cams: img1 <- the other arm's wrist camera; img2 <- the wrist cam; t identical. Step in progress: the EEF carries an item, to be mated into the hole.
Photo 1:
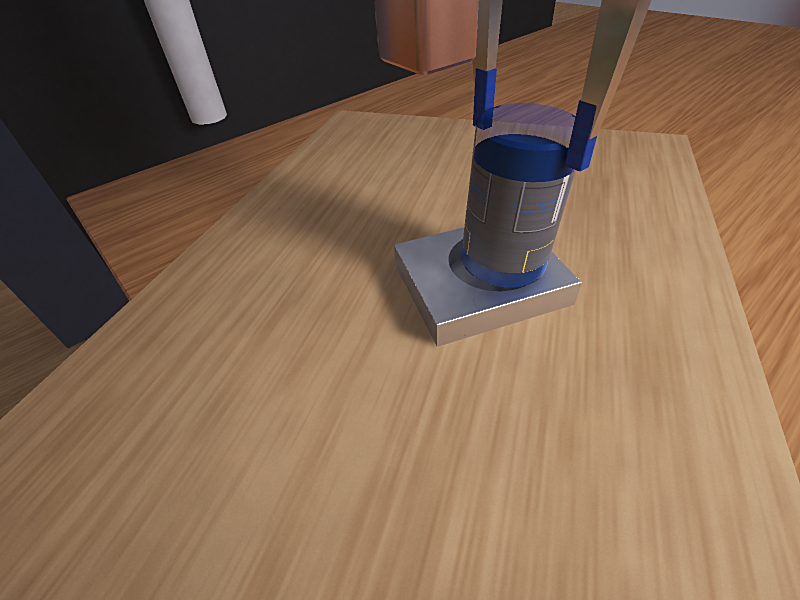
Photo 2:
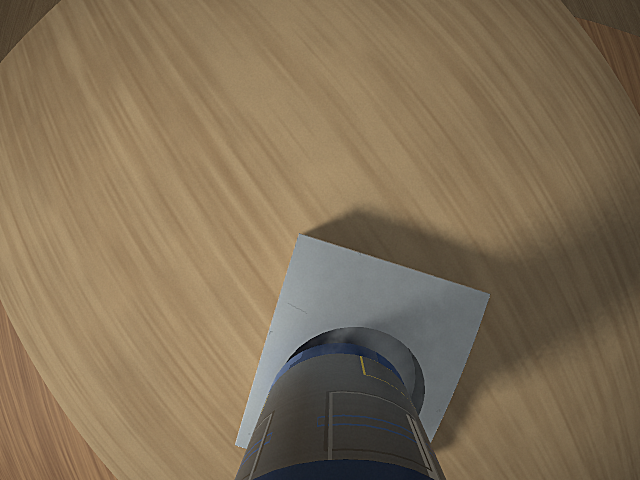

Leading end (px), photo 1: (502, 260)
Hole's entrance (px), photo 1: (494, 259)
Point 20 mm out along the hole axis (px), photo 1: (497, 234)
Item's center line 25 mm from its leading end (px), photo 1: (509, 229)
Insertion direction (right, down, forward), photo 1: [0.05, 0.71, 0.70]
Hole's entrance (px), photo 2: (351, 398)
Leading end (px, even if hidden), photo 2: (337, 404)
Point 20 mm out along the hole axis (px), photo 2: (356, 422)
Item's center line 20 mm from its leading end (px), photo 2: (338, 430)
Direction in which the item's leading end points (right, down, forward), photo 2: [0.04, -0.04, 1.00]
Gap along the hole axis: 1.5 mm
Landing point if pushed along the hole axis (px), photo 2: (337, 402)
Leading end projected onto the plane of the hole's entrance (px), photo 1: (502, 262)

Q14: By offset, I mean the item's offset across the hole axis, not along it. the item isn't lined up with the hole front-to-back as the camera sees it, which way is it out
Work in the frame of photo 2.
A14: back, away from the camera

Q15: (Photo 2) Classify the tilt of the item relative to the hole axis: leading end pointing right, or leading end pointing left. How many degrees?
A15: Right, 2.3°

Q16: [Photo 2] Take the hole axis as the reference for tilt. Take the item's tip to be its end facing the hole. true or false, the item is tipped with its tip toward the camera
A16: true

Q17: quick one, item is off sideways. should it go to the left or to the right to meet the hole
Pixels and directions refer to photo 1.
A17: to the left

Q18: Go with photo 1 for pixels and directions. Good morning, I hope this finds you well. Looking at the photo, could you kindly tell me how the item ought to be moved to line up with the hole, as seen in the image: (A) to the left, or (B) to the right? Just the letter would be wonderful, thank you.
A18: A
